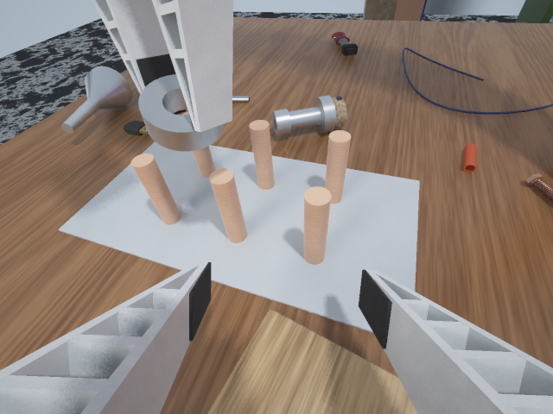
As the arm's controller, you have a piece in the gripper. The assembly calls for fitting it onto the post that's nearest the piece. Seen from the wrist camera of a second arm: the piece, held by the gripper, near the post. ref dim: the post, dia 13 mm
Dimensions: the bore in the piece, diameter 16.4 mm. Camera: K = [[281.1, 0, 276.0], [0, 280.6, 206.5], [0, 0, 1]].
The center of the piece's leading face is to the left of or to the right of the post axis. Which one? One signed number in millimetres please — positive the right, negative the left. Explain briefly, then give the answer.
Bottom at [186, 122], post at [221, 176]
Gap along the axis ≈ 30.4 mm
Pushed straight on, it lands at [202, 172]
Its miss has a component of 16.5 px to the left
Scale that way ≈ 1.88 px/mm
Offset = 16.5 / 1.88 = 8.8 mm
So: -8.8
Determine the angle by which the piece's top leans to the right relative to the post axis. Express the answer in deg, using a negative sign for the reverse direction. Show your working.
Bottom at [186, 122]
10 mm back along its center line: [183, 105]
If it were straight, that would be at [179, 101]
The difference has a component of 2.7 px to the right
At about 2.34 px/mm, that's 2.7 / 2.34 = 1.2 mm
Its top leans asin(1.2 / 10) = 7° that way, so its bottom points to the left
So: 7
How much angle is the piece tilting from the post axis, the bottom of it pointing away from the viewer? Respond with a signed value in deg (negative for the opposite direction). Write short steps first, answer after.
If it were straight, the piece would be seen about 62° from end-on
It's seen about 45° from end-on
Its top leans 62 - 45 = 17° toward the viewer, so its bottom points away from the viewer
So: 17
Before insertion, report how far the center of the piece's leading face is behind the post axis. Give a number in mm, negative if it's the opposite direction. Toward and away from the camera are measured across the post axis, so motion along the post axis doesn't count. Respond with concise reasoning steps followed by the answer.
Bottom at [186, 122], post at [221, 176]
Gap along the axis ≈ 30.4 mm
Pushed straight on, it lands at [202, 172]
Its miss has a component of 8.5 px away from the viewer
Scale that way ≈ 1.16 px/mm
Offset = 8.5 / 1.16 = 7.3 mm
So: 7.3
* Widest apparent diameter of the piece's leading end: 78 px
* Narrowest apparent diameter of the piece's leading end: 56 px
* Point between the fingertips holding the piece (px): [189, 119]
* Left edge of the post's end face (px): [209, 179]
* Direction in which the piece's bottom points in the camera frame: [-0.15, 0.47, 0.87]
